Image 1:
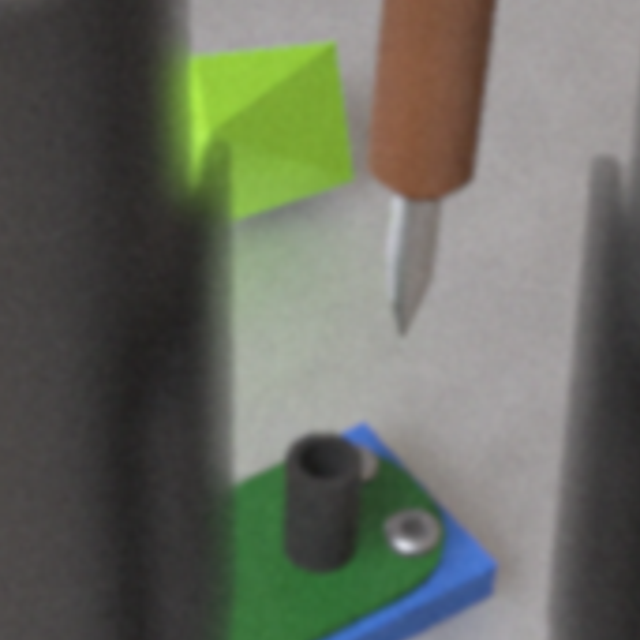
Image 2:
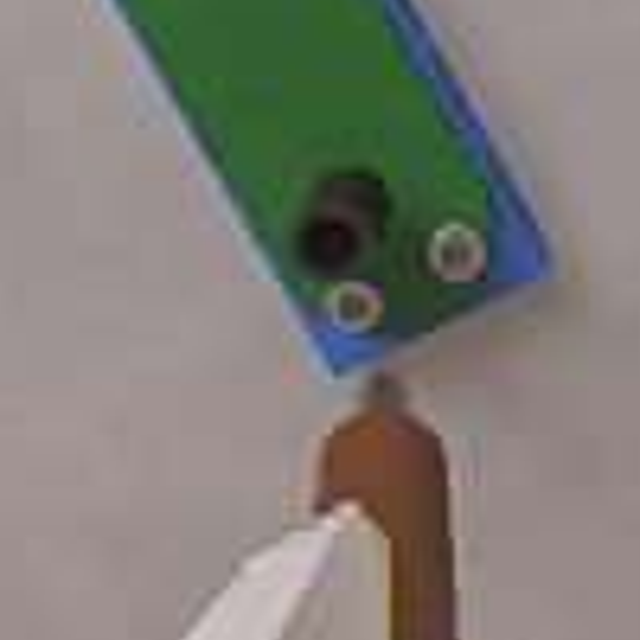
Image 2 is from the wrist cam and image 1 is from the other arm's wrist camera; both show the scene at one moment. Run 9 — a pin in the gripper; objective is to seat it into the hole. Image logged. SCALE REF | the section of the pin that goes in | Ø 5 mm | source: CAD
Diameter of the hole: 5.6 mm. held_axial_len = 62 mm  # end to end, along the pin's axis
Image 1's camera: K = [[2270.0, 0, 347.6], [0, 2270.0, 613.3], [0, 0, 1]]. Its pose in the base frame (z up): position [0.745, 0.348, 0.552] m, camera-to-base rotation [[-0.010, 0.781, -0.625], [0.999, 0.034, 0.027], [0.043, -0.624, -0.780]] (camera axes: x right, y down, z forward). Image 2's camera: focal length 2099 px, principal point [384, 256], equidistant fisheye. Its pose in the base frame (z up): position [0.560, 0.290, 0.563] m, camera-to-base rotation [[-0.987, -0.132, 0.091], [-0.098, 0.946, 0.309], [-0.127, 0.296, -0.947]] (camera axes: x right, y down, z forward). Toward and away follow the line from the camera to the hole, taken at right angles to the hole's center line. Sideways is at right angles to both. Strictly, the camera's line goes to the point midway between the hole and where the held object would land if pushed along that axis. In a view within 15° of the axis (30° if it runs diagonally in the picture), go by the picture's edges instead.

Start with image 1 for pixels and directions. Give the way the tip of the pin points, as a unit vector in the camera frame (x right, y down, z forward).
[-0.07, 0.72, 0.69]

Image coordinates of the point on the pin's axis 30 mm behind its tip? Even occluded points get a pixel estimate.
[430, 78]

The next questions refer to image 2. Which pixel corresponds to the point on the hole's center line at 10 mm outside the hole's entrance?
[313, 277]

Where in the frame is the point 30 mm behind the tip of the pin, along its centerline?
[382, 523]

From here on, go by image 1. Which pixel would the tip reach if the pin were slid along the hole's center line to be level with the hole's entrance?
[395, 412]

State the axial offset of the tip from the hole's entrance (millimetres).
11.6 mm

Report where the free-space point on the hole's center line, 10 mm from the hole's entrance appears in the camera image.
[327, 393]

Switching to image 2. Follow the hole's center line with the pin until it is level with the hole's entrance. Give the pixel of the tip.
[398, 329]

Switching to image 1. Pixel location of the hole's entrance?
[324, 460]

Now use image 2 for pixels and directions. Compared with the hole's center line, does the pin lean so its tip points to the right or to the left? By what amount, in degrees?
left, 8°

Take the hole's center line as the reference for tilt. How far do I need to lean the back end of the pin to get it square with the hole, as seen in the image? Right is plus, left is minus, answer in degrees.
-8°

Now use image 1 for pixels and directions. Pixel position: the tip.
[402, 334]

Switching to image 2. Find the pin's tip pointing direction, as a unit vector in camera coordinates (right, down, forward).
[0.00, -0.34, 0.94]

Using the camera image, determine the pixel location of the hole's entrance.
[330, 244]

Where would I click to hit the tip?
[382, 371]

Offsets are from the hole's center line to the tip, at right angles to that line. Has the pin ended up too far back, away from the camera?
Yes

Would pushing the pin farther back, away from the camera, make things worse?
Yes
